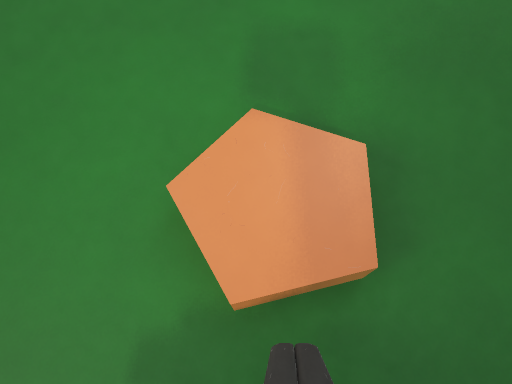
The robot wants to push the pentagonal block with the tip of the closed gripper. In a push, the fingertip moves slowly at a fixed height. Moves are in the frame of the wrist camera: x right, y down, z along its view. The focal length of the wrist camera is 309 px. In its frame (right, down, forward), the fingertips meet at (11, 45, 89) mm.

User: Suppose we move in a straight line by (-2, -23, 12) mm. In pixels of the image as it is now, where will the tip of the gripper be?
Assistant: (284, 261)

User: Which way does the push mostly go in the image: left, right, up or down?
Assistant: up

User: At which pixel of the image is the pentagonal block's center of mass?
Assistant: (276, 203)

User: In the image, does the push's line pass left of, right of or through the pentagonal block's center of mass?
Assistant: Through it

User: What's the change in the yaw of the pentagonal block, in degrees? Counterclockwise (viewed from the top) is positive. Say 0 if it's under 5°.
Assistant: 0

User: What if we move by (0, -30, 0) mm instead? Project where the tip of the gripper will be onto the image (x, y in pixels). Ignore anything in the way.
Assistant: (293, 244)
